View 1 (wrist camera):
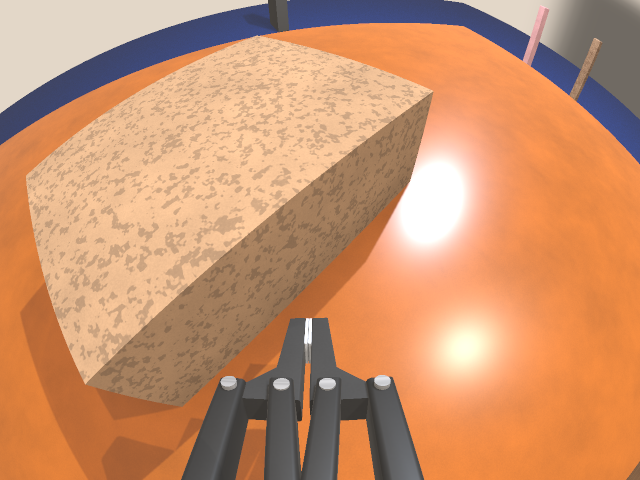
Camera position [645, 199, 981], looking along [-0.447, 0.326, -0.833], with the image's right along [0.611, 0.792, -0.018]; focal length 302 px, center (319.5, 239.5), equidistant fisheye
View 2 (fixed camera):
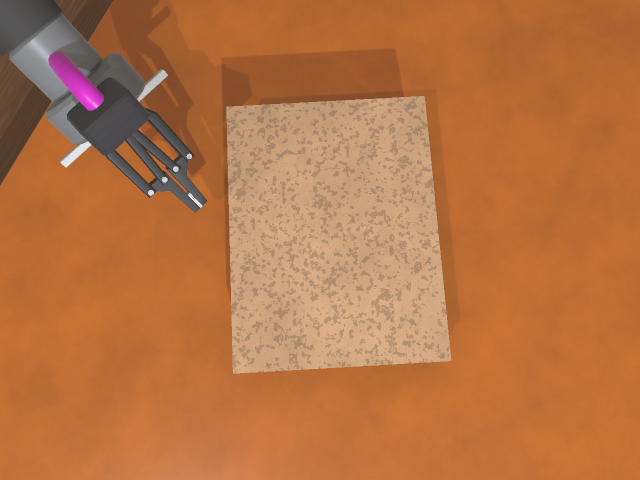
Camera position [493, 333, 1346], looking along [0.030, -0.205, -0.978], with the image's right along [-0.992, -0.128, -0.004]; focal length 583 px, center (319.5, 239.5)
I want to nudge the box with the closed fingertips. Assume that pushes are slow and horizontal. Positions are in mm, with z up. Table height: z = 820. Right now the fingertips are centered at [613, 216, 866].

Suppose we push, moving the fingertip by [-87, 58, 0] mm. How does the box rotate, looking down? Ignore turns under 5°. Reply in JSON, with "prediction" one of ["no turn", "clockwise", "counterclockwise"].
{"prediction": "counterclockwise"}
